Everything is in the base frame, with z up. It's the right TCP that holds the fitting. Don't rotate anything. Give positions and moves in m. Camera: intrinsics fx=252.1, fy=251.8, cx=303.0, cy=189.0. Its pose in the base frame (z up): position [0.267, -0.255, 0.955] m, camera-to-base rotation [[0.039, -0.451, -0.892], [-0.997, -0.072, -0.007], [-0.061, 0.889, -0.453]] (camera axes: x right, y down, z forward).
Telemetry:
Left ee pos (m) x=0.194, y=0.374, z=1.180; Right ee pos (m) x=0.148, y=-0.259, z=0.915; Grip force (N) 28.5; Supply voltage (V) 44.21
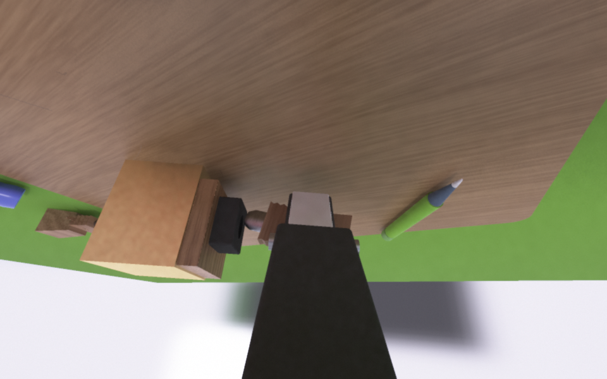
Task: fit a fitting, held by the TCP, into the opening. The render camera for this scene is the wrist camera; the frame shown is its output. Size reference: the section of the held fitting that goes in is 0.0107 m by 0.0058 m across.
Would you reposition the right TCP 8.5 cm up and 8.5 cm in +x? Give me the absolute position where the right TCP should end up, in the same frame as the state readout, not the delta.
x=0.233, y=-0.259, z=1.000
